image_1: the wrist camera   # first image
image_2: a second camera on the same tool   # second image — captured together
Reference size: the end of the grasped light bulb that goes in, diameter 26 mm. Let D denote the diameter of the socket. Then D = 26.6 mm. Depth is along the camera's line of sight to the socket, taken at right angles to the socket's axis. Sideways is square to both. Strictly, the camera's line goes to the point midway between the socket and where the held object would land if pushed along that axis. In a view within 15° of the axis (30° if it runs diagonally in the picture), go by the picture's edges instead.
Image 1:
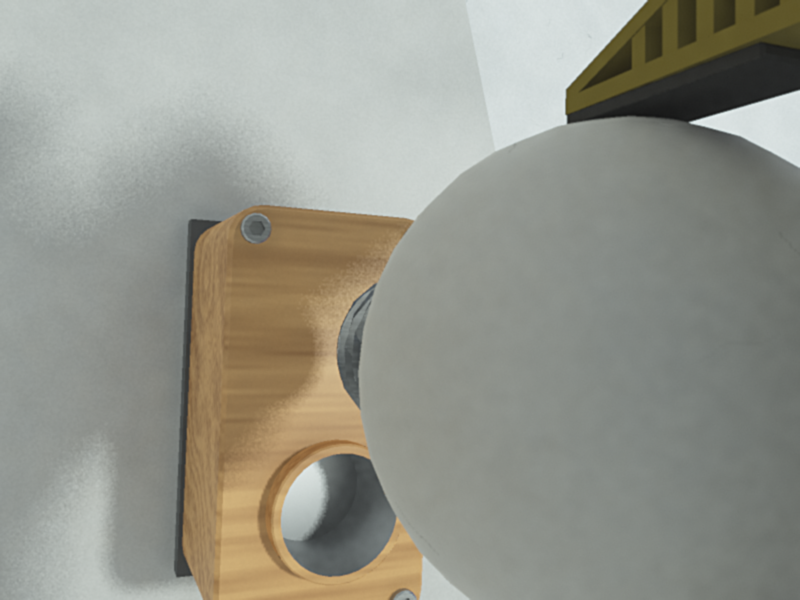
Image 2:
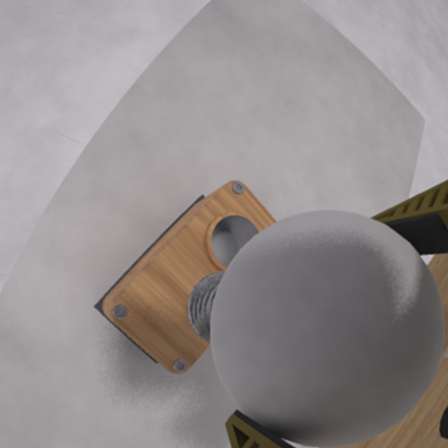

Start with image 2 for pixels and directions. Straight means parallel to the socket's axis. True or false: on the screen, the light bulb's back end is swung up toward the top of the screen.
False

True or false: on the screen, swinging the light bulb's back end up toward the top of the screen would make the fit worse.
False

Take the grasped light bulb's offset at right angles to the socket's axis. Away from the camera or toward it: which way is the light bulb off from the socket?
toward

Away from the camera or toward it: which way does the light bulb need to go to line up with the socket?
away

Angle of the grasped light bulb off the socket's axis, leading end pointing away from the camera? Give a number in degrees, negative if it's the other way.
-1

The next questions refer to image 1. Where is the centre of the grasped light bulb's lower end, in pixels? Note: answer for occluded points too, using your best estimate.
[405, 351]

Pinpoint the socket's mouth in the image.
[341, 514]

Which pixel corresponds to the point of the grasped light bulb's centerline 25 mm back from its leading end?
[470, 359]

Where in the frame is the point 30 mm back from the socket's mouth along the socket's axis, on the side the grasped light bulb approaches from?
[395, 559]

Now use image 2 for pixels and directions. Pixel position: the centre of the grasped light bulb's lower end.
[219, 307]

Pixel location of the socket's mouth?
[237, 242]

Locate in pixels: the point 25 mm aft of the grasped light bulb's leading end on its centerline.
[254, 314]

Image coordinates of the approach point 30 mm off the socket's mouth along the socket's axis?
[269, 233]

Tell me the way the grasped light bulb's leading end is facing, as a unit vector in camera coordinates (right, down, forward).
[-0.42, -0.04, 0.91]

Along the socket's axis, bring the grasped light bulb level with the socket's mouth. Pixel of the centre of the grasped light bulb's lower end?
[188, 303]

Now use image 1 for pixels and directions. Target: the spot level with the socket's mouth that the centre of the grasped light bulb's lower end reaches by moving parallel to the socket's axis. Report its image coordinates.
[337, 340]
